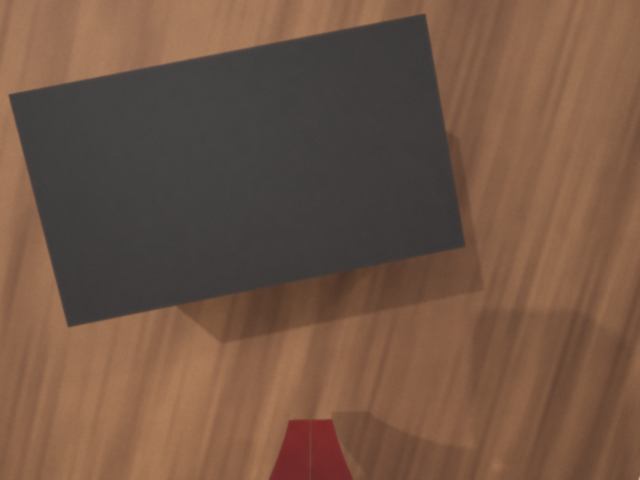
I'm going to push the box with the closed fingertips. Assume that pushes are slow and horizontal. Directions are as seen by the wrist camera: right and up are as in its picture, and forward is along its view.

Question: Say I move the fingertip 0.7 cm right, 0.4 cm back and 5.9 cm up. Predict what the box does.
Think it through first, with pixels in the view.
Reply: The push goes from [310, 430] to [337, 197].
In the view, it goes mostly up.
The center of mass is at [258, 182].
The push's line passes right of the center of mass.
Pushing up, right of the center of mass, turns it counterclockwise.
Answer: It slides, and turns counterclockwise by about 25° (seen from above).
